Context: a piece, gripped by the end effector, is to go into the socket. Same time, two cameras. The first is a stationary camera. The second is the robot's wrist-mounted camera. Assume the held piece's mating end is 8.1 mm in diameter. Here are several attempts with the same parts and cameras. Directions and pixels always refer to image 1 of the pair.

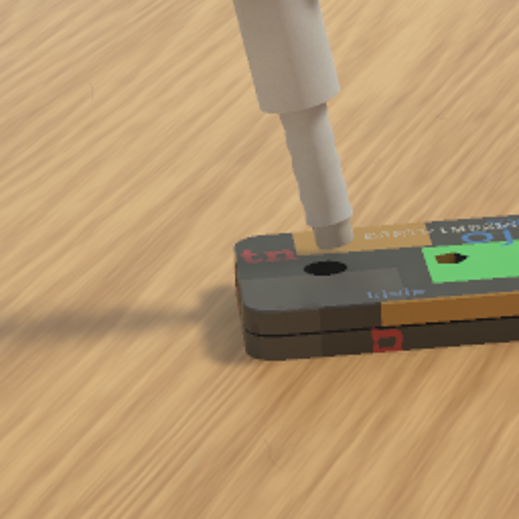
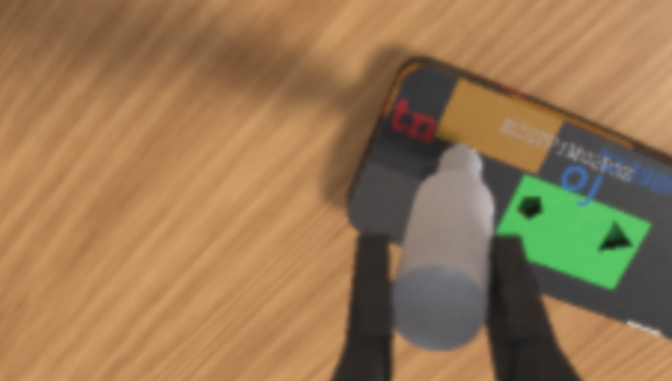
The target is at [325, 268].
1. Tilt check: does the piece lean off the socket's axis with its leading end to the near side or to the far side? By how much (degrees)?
0 degrees
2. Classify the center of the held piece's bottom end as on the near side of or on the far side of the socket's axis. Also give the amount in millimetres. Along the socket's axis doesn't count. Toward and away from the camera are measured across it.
7.4 mm to the far side
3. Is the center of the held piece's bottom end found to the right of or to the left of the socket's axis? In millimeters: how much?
2.4 mm right

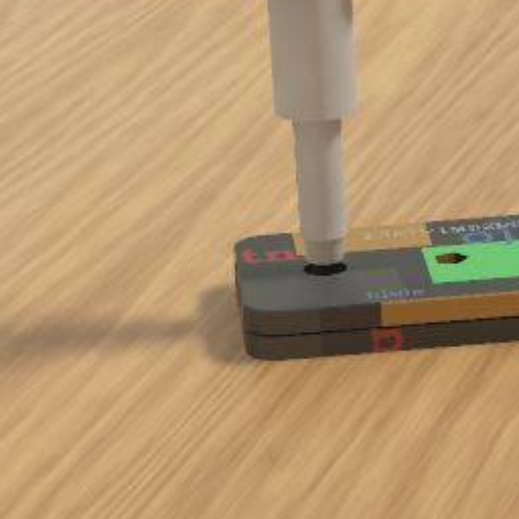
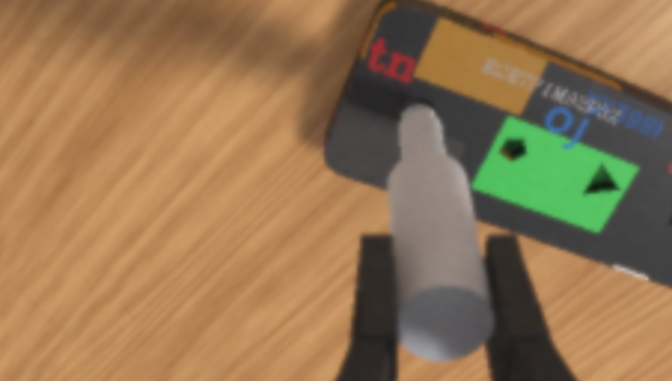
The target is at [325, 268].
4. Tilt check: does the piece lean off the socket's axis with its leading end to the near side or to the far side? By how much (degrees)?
0 degrees
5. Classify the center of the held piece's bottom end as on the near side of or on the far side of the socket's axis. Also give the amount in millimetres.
0.0 mm
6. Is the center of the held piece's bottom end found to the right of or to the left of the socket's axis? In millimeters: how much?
0.0 mm

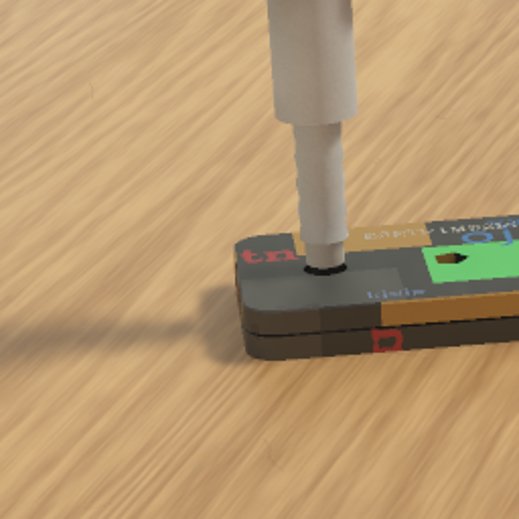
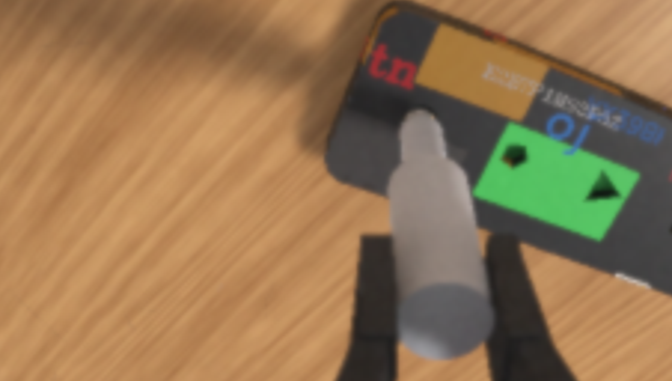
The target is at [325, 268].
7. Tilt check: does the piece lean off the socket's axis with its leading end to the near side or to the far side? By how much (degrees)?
0 degrees
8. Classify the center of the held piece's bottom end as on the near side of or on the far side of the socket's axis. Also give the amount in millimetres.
0.2 mm to the near side
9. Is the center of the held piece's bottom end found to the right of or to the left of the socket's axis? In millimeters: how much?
0.1 mm right

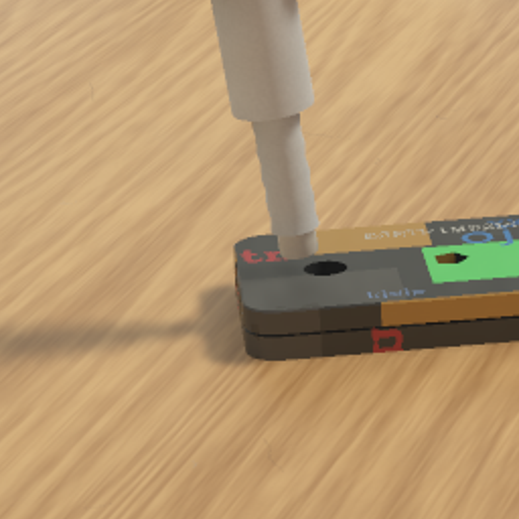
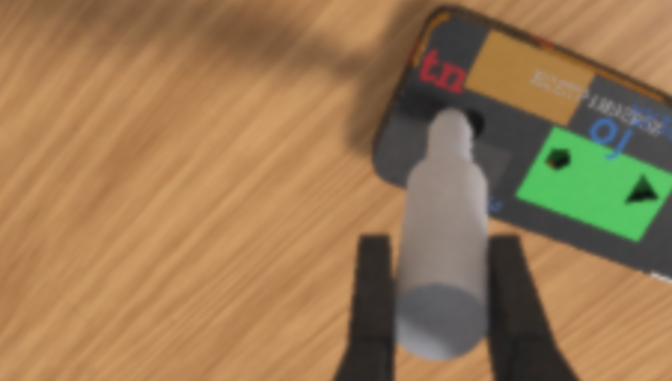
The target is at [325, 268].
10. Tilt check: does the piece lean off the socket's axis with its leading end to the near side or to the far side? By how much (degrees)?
2 degrees to the far side
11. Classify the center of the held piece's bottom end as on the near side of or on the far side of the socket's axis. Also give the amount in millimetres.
0.2 mm to the far side
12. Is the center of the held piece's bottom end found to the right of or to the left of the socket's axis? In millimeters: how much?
5.1 mm left

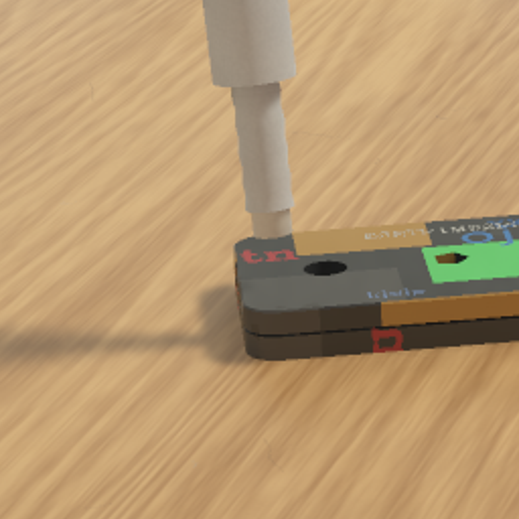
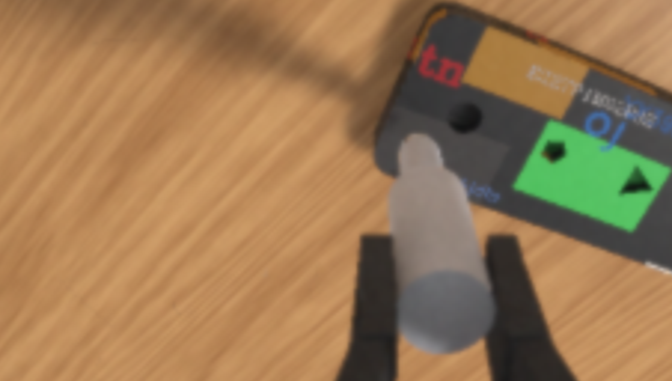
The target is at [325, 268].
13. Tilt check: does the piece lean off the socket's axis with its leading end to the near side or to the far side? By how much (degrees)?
7 degrees to the near side
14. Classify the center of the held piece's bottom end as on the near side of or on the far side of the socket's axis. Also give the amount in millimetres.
8.0 mm to the near side
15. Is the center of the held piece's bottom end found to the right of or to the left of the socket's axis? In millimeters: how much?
10.3 mm left

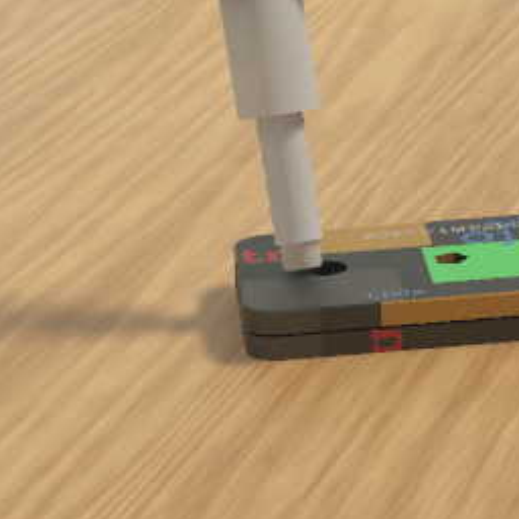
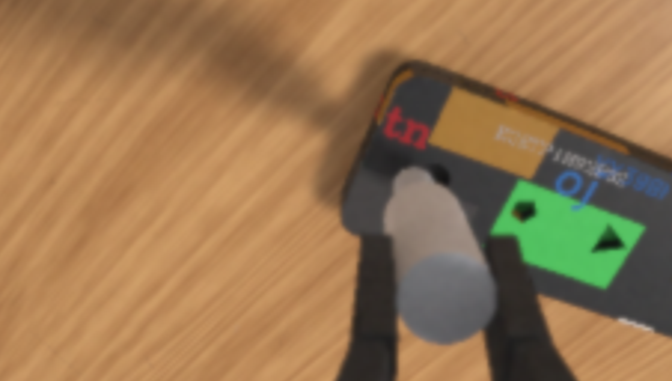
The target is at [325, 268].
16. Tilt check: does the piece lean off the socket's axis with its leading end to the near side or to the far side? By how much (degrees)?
15 degrees to the near side
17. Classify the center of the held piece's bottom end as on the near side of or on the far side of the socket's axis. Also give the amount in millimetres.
2.3 mm to the near side
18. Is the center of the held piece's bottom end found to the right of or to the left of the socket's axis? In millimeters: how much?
4.6 mm left
